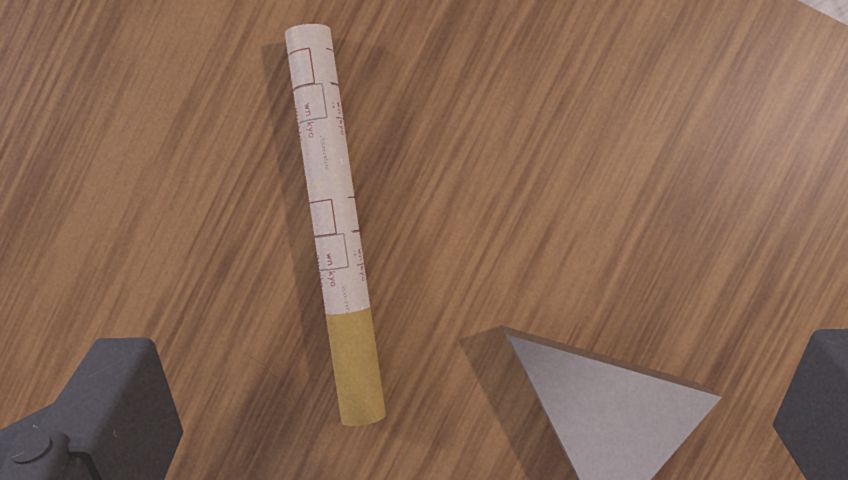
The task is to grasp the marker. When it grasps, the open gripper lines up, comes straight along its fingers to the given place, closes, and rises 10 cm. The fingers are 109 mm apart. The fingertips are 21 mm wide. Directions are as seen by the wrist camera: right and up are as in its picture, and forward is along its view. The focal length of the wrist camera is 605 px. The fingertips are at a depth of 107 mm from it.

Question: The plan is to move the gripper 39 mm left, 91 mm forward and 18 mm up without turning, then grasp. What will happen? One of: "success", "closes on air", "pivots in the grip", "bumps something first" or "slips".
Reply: closes on air

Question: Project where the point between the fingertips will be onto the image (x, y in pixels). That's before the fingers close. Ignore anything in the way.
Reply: (333, 262)
